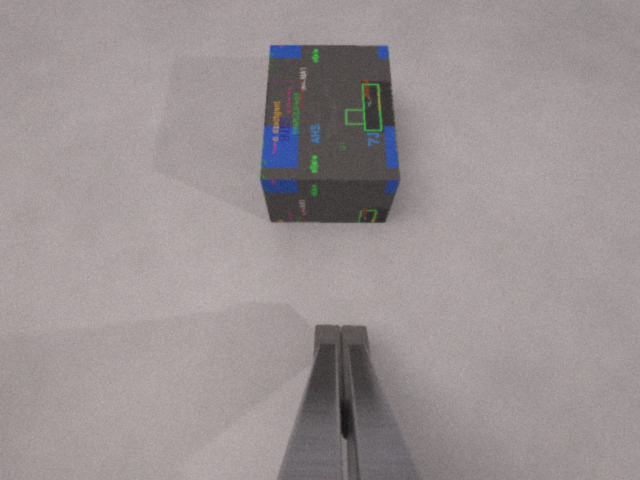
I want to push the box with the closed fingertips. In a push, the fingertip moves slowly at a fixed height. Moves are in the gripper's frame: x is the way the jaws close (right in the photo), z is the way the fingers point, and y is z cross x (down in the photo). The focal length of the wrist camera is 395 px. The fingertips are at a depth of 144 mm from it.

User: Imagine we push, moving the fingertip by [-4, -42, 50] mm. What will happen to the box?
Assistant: It slides along with almost no turn.
